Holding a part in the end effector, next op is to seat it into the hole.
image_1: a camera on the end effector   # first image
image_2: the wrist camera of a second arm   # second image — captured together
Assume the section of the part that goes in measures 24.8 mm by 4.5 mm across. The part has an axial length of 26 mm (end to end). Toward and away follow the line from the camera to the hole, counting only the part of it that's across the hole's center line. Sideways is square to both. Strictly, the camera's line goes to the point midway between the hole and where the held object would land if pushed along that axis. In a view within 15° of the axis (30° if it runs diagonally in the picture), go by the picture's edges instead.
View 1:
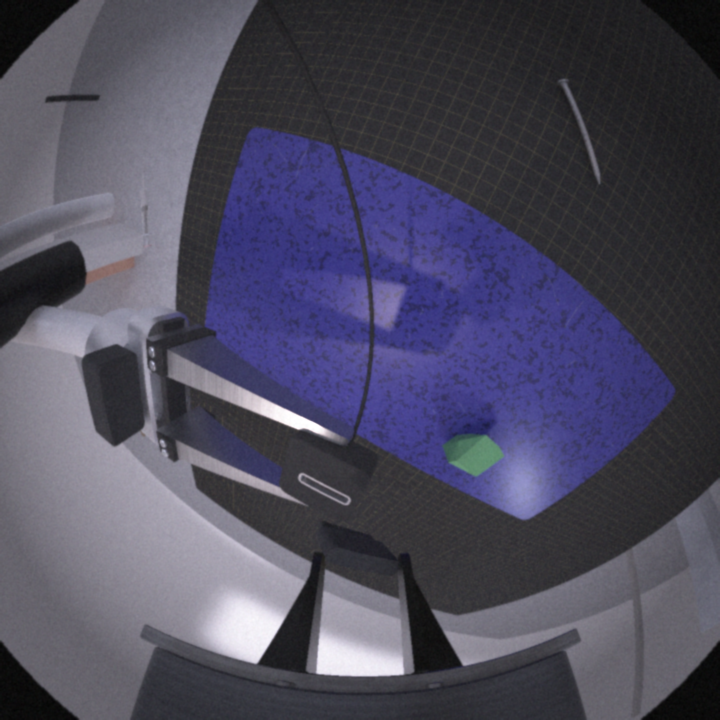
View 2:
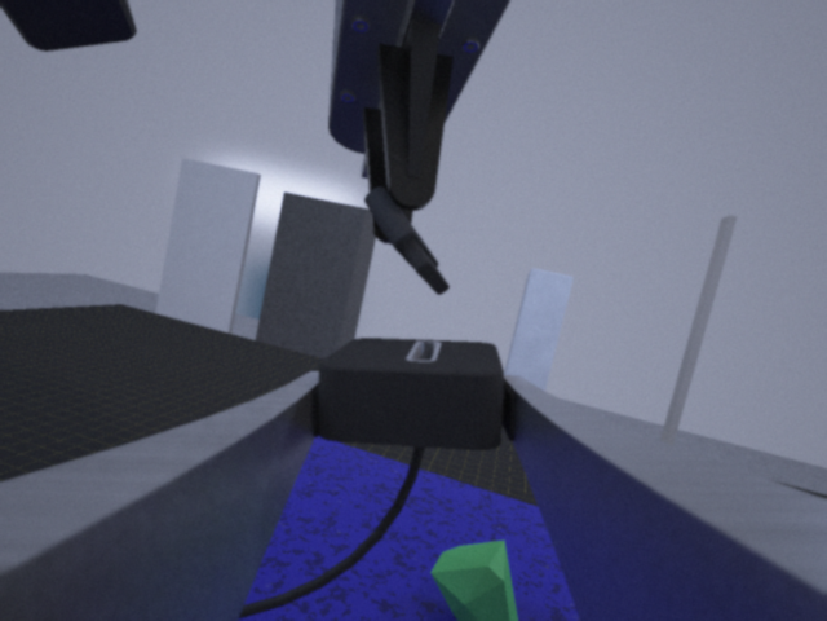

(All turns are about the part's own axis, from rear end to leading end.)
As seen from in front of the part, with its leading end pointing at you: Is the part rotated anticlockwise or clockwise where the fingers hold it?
Anticlockwise
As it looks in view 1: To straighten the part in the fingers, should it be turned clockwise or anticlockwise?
Anticlockwise
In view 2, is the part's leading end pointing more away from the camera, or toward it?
Toward
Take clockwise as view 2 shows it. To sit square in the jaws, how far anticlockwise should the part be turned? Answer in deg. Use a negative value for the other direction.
-25
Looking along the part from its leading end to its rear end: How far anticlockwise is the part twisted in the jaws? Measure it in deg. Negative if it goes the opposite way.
+25
